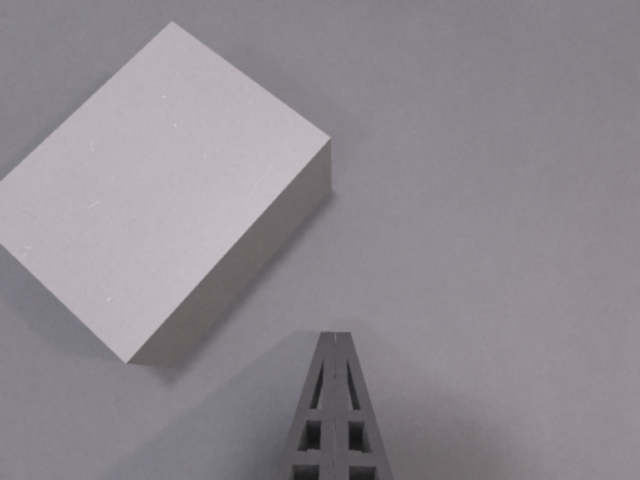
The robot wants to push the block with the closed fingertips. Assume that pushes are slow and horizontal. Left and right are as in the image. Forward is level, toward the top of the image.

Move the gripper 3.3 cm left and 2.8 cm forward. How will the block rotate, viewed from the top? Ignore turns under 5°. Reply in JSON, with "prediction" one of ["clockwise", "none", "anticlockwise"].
{"prediction": "none"}

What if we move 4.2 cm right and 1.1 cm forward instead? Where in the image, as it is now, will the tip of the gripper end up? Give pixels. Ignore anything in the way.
(521, 288)
